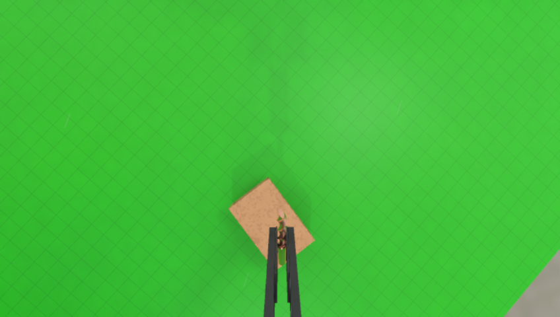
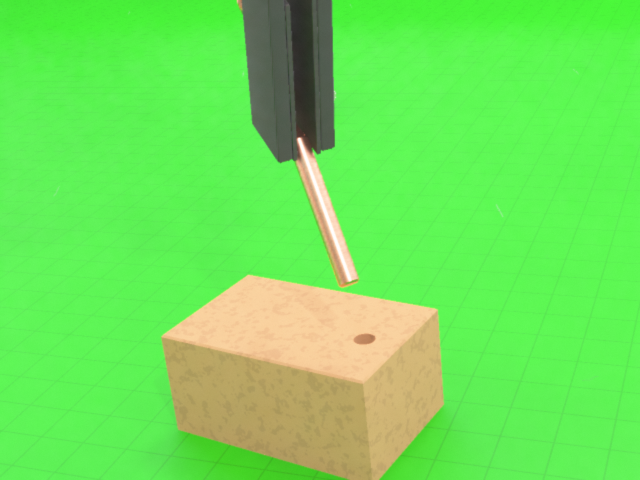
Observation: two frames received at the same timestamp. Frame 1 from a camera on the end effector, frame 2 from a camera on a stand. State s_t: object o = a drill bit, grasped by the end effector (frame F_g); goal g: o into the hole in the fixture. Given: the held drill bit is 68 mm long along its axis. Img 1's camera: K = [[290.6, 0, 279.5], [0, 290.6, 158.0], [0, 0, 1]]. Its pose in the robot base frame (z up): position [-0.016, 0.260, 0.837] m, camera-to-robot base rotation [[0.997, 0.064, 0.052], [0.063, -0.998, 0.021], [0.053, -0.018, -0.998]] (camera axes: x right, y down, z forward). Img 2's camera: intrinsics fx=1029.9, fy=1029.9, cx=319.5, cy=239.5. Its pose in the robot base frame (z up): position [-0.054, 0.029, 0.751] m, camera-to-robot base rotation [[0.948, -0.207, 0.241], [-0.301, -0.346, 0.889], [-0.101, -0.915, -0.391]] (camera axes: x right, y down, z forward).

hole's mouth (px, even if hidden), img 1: [286, 247]
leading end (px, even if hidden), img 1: [281, 261]
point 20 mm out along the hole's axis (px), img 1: [288, 257]
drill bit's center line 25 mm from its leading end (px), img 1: [281, 248]
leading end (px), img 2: [349, 284]
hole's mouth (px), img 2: [364, 339]
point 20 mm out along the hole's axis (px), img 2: [356, 250]
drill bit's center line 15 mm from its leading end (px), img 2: [324, 212]
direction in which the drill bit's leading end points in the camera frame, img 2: [0.33, 0.93, -0.15]
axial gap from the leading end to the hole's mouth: 15 mm
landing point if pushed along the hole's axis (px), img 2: [356, 352]
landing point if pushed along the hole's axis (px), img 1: [280, 254]

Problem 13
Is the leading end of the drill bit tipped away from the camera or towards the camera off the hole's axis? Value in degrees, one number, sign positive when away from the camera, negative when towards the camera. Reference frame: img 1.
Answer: +34

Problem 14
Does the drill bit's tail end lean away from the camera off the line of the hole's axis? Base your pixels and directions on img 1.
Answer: no

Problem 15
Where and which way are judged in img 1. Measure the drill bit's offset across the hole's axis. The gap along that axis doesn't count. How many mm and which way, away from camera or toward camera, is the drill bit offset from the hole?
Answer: 3 mm away from the camera.
